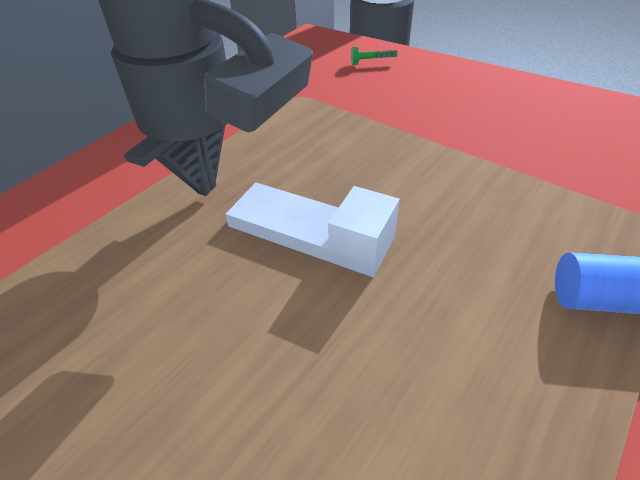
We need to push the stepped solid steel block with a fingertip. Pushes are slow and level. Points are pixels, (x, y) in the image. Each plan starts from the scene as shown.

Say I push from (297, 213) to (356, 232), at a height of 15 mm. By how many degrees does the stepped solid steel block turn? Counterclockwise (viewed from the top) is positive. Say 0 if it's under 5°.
0

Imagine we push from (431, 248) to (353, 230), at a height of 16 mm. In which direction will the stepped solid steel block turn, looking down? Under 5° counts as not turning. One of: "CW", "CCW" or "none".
none

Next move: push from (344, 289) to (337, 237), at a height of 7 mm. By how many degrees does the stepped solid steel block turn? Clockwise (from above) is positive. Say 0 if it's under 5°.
-29

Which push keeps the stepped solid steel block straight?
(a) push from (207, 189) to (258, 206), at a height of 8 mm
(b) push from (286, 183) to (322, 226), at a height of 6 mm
(a)

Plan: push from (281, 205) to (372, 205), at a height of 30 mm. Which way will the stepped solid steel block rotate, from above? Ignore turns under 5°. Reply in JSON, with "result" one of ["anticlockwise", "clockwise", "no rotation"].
{"result": "no rotation"}

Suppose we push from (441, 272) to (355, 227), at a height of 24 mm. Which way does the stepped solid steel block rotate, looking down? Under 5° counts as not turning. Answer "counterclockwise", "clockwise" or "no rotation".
no rotation

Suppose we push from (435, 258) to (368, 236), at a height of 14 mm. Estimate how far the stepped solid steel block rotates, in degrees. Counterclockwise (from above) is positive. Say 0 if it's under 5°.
0

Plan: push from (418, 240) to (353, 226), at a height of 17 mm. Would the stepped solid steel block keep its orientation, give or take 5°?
Yes.

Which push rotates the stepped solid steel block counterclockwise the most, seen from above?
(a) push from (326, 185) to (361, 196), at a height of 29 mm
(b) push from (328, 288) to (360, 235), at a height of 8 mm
(b)
